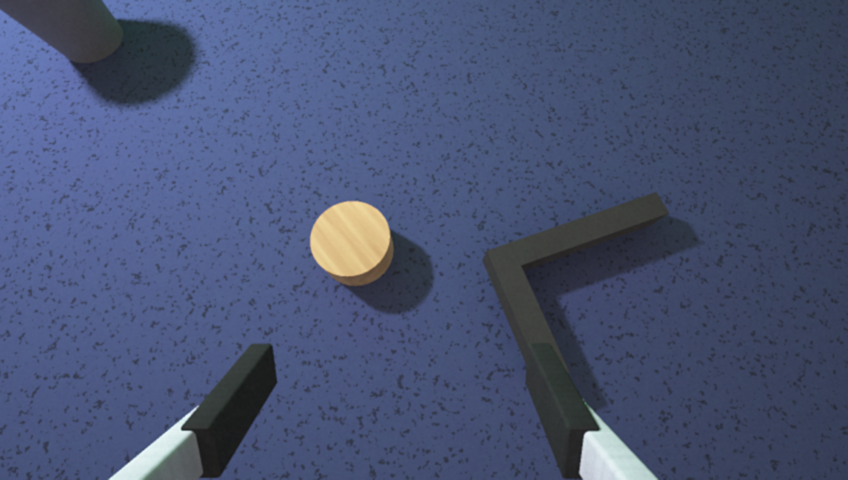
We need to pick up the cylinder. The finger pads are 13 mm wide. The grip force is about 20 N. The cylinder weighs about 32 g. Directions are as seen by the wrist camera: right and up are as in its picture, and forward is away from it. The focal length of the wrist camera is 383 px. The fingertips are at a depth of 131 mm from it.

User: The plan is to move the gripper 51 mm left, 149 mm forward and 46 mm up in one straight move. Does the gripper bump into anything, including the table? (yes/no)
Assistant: yes

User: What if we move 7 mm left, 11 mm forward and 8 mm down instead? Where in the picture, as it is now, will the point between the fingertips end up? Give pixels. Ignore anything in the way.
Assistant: [383, 376]

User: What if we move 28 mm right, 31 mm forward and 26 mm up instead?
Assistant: [471, 278]

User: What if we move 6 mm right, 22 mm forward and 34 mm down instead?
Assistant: [419, 430]

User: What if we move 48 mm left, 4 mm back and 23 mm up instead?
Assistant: [255, 299]

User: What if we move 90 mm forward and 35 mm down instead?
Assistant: [409, 373]

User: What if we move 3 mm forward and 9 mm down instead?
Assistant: [400, 387]

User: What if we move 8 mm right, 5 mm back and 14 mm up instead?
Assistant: [424, 326]
